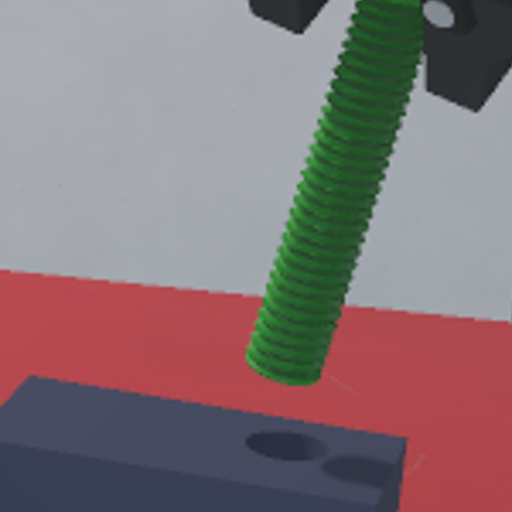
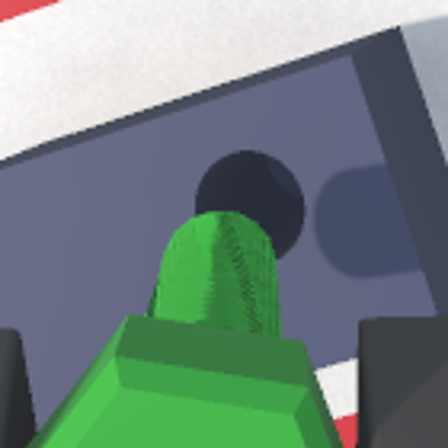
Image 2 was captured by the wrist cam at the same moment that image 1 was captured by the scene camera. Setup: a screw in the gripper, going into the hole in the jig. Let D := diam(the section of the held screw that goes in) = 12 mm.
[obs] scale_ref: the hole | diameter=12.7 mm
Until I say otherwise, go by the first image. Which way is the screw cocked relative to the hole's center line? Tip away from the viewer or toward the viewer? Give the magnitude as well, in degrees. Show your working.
If it were straight, the screw would be seen about 72° from end-on
It's seen about 68° from end-on
Its tail end leans 72 - 68 = 4° toward the viewer, so its tip points away from the viewer
So: Away, 4°
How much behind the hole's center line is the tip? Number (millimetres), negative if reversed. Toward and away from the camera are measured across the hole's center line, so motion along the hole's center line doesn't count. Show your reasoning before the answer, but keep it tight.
The first image: tip at [281, 368], hole at [287, 446]
The second image: tip at [220, 268], hole at [249, 208]
Let g be the gap along the axis, d the offset away from the first image's camera, and s the offset to the right in the first image
s ≈ -2.1 mm
In the first image it looks 11.1 mm out along the axis: 0.94 g + 0.33 d = 11.1
In the second image it looks 2.4 mm across the axis (down is positive): -0.97 d + 0.26 s = 2.4
Solving: g = 12.9 mm, d = -3.0 mm
So: -3.0
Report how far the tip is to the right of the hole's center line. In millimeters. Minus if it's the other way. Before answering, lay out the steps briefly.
Tip at [281, 368], hole at [287, 446]
Gap along the axis ≈ 12.8 mm
Pushed straight in, it lands at [272, 451]
Its miss has a component of 14.3 px to the left
Scale that way ≈ 6.72 px/mm
Offset = 14.3 / 6.72 = 2.1 mm
So: -2.1
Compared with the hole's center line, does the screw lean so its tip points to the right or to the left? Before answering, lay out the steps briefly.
Tip at [281, 368]
50 mm back along its center line: [380, 56]
If it were straight, that would be at [320, 37]
The difference has a component of 62.4 px to the right
At about 6.99 px/mm, that's 62.4 / 6.99 = 8.9 mm
Its tail end leans asin(8.9 / 50) = 10° that way, so its tip points to the left
So: Left
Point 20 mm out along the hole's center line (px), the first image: [302, 318]
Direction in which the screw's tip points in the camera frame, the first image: [-0.29, 0.92, 0.27]
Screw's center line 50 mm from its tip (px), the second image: [200, 428]
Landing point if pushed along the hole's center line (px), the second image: [245, 242]
